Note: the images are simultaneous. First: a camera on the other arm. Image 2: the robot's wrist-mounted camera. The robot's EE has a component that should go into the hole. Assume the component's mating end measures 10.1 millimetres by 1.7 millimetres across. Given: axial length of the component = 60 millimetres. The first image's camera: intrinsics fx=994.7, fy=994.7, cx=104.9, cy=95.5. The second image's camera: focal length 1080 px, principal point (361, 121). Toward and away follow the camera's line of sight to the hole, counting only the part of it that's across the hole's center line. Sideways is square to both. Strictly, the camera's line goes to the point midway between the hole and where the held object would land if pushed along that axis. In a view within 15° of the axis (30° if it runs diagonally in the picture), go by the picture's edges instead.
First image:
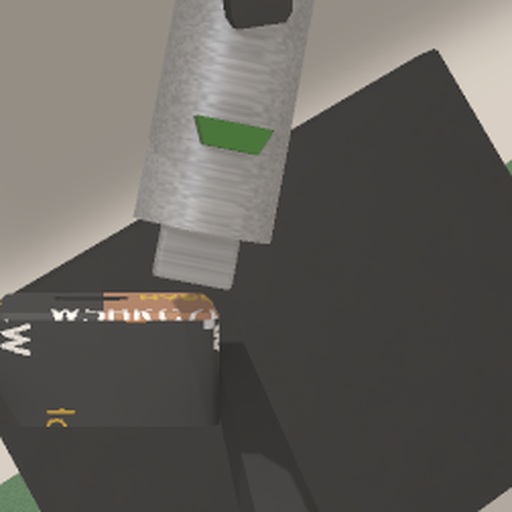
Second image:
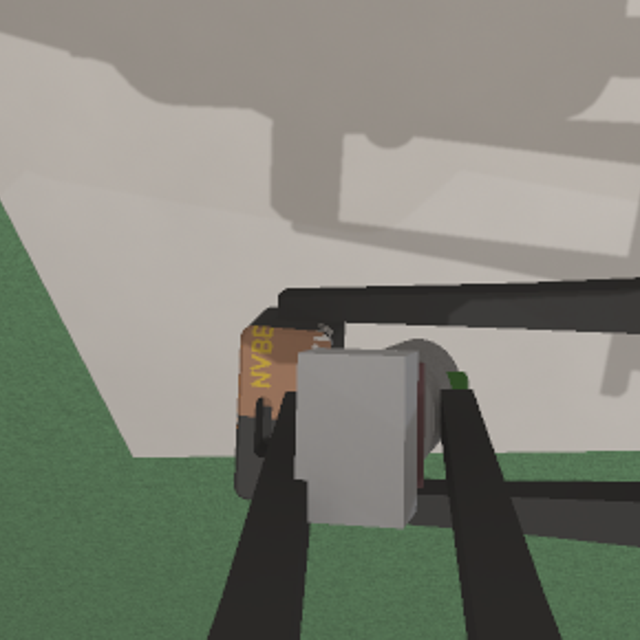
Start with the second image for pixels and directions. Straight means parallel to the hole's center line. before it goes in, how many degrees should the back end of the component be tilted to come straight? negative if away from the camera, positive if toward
-9°
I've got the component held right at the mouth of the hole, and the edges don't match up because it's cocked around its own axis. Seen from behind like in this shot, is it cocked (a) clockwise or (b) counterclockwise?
b
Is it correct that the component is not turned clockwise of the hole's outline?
Yes
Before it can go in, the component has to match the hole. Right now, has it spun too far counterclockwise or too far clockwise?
counterclockwise
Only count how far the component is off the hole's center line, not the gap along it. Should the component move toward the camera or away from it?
away
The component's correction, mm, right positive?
-21.8 mm
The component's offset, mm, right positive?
21.8 mm
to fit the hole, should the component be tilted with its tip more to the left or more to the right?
left
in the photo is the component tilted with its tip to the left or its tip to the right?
right
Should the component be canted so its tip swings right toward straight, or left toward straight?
Left
